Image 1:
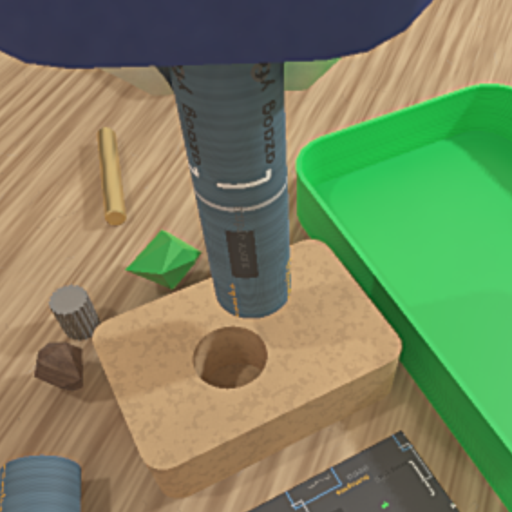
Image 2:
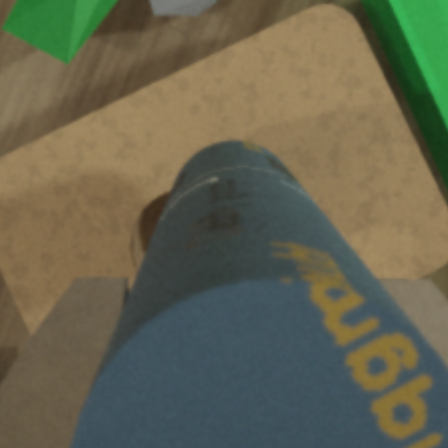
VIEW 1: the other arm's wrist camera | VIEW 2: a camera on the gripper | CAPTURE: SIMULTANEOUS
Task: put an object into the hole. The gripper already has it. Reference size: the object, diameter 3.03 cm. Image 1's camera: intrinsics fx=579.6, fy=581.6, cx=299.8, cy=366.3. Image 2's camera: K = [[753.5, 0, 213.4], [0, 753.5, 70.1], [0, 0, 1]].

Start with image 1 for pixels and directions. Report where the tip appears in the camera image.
[253, 288]

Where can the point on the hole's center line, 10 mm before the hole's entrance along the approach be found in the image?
[227, 342]

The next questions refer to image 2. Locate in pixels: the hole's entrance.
[188, 246]

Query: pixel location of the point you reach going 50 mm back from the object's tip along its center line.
[241, 252]

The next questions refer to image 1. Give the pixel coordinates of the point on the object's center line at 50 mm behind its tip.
[241, 188]

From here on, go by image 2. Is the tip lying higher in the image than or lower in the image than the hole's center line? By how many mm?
higher, 15 mm

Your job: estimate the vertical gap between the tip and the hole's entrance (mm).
25 mm

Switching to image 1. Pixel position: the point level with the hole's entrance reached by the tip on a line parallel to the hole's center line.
[257, 325]

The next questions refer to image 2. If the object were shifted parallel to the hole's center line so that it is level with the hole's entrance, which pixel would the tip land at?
[232, 189]

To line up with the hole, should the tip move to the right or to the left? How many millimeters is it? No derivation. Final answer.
left, 12 mm

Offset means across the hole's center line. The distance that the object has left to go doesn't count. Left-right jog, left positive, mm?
12 mm

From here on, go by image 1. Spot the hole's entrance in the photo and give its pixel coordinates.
[230, 356]

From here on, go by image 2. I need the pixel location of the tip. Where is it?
[234, 204]

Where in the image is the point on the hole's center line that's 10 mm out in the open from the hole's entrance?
[187, 254]

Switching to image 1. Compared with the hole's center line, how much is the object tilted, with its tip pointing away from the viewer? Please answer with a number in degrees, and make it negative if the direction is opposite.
0
